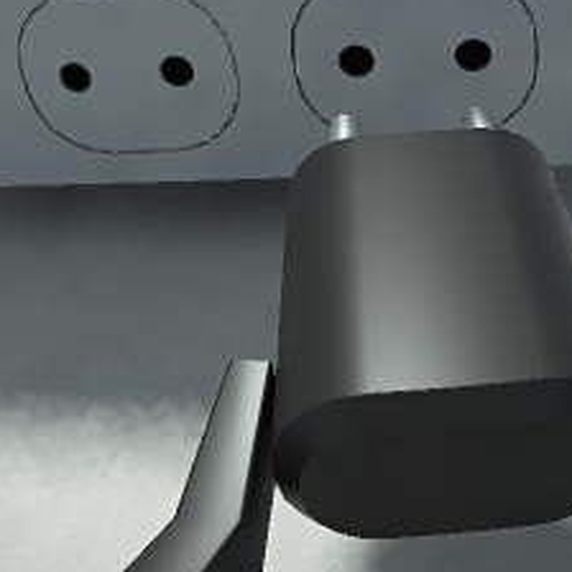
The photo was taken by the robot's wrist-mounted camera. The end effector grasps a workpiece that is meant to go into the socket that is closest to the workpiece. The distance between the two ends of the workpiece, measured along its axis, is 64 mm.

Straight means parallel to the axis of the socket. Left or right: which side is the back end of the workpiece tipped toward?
Right

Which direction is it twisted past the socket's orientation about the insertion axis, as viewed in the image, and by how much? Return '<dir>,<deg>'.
clockwise,3

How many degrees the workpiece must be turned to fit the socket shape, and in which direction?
3° counterclockwise

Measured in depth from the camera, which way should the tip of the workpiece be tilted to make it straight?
Toward the camera

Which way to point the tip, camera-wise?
Toward the camera.

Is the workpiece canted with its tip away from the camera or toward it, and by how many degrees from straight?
Tip away from the camera, 3°
